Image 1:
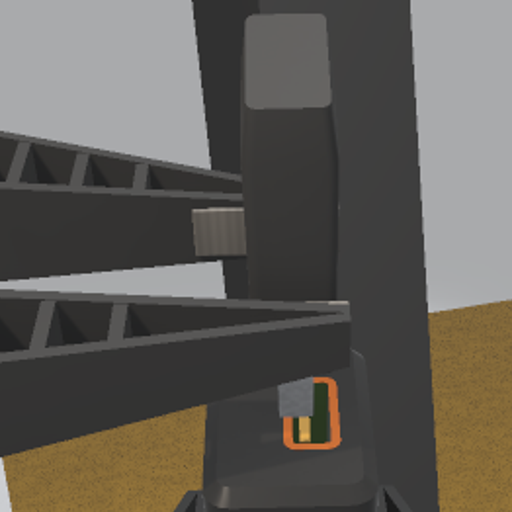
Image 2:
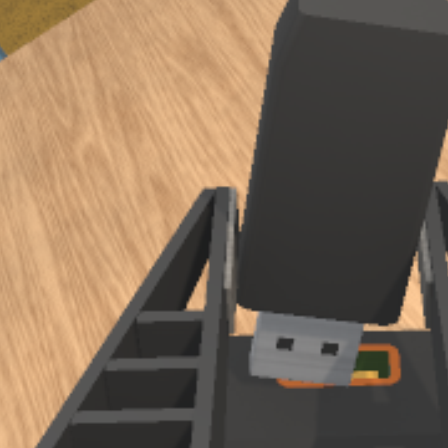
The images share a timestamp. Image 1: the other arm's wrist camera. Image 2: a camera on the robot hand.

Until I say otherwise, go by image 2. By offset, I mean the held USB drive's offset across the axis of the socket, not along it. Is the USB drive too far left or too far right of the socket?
left
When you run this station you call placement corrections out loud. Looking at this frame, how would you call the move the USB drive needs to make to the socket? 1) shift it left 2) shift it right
2
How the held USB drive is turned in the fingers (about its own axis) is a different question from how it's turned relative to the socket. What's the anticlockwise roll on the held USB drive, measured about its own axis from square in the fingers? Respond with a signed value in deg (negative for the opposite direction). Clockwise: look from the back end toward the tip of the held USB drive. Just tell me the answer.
0
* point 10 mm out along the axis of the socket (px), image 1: (310, 351)
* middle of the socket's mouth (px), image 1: (310, 412)
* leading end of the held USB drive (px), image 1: (295, 383)
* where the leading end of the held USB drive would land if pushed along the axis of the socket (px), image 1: (295, 390)
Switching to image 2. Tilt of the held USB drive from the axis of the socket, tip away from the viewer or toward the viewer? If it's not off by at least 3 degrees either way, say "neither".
neither
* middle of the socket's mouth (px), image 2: (338, 365)
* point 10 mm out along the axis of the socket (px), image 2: (336, 301)
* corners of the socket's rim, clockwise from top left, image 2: (286, 353), (388, 350), (391, 378), (286, 381)
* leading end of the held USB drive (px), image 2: (299, 369)
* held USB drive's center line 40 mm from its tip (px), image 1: (289, 137)
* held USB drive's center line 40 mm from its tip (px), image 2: (359, 84)
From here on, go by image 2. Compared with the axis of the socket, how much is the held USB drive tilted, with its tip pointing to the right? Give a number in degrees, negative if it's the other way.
-11
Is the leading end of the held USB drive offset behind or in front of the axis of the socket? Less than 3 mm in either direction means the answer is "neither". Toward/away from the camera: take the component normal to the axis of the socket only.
neither
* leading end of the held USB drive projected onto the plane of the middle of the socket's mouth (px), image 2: (300, 377)
